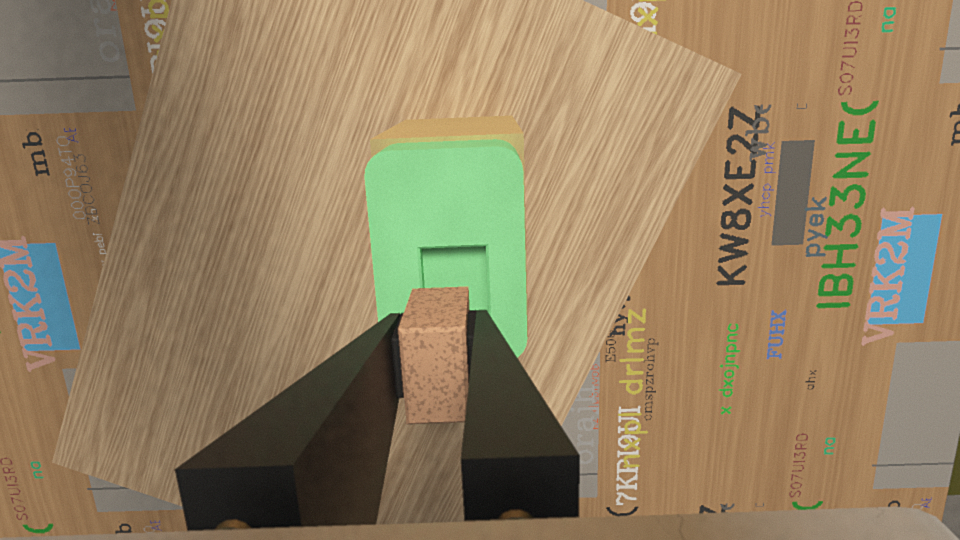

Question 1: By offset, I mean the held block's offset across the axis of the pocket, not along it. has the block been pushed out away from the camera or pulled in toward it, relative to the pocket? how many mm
pulled in toward the camera, 2.5 mm
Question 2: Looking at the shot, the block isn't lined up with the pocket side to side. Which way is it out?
Left
